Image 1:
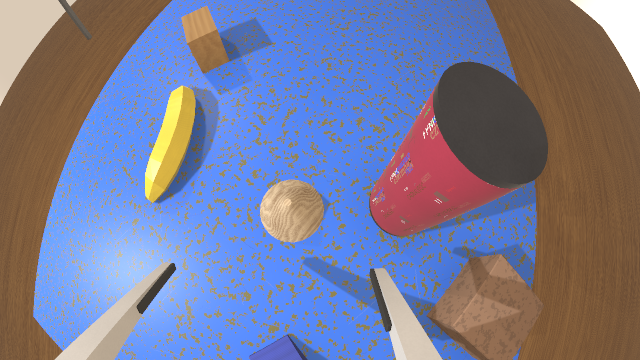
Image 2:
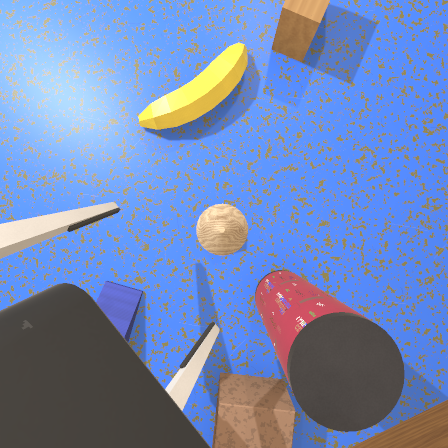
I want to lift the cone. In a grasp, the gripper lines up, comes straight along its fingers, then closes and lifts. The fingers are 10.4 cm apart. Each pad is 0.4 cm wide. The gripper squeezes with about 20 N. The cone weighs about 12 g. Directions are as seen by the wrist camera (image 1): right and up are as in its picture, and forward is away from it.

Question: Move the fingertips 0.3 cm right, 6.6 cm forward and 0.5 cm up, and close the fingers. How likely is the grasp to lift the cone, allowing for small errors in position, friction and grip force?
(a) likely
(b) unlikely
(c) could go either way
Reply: b

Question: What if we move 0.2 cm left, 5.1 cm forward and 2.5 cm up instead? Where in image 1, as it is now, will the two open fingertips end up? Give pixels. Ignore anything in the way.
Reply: [207, 210] and [353, 210]

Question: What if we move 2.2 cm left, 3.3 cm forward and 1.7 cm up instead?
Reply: [172, 223] and [324, 226]

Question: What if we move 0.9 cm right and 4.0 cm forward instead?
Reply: [217, 249] and [371, 249]

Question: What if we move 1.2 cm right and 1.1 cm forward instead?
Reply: [201, 262] and [386, 263]

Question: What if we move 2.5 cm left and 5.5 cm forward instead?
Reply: [185, 240] and [319, 244]

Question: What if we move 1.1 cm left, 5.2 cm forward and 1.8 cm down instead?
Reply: [201, 265] and [339, 269]

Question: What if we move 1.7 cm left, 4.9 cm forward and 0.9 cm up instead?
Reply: [189, 231] and [331, 234]

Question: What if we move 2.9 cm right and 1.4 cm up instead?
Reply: [221, 245] and [426, 241]
